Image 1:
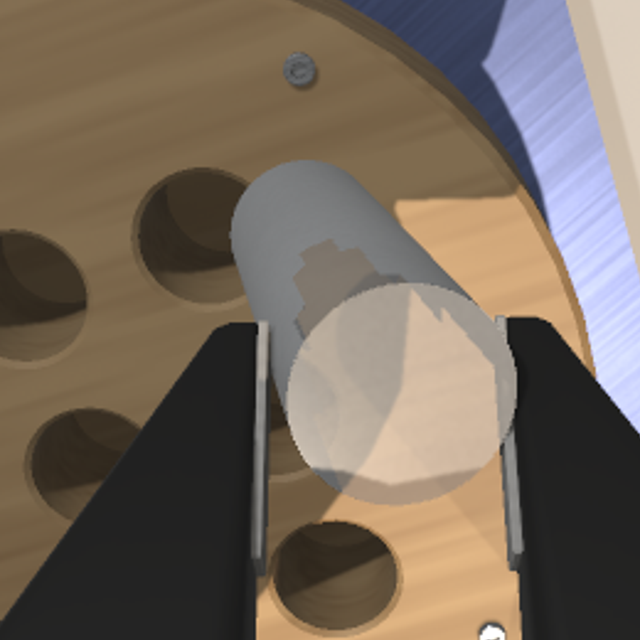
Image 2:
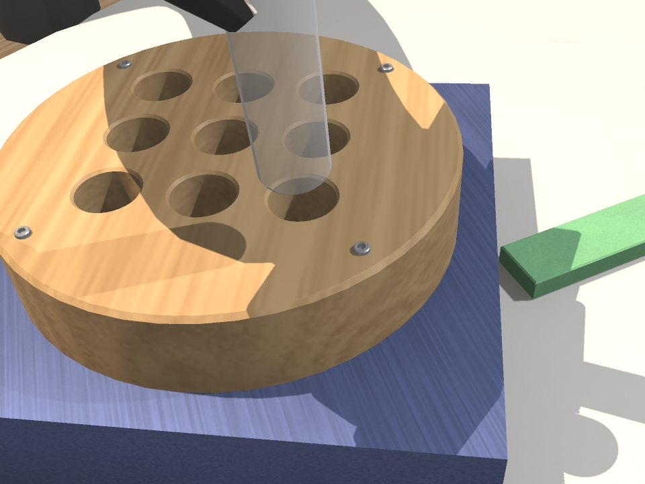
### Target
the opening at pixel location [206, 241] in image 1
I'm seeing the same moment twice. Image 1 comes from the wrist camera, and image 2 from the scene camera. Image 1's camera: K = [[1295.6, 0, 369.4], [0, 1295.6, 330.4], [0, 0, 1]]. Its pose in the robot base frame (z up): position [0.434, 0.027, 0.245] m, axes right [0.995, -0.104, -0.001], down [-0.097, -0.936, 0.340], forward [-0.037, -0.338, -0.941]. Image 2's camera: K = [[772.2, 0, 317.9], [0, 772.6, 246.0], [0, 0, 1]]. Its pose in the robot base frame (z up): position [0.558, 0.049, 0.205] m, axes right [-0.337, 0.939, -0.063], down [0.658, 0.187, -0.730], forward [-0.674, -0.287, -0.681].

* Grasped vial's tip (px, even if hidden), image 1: (304, 232)

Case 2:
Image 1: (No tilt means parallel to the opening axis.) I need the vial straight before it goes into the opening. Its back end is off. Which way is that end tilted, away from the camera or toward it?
Toward the camera.

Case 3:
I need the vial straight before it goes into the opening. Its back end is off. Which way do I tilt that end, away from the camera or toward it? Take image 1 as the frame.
Away from the camera.
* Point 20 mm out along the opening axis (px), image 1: (187, 284)
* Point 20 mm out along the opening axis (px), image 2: (295, 137)
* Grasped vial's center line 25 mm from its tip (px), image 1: (334, 282)
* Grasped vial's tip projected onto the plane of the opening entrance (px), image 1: (312, 189)

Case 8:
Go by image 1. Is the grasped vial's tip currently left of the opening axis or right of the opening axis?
Right

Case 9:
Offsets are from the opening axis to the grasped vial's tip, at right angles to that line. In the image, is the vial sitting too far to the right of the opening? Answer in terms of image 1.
Yes
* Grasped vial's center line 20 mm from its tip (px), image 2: (284, 108)

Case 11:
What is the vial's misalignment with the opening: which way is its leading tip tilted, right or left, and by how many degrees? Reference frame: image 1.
Left, 8 degrees

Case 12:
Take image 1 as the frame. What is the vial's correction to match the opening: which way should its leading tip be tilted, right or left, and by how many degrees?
Right, 8 degrees
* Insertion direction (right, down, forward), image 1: [0.00, -0.34, 0.94]
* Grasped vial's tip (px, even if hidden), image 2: (294, 168)

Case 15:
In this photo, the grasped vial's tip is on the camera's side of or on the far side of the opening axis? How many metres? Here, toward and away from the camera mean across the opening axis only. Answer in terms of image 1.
0.0120 m to the camera's side

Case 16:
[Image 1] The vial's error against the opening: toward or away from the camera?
Toward
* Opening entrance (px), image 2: (301, 196)
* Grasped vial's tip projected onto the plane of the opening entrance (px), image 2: (301, 237)
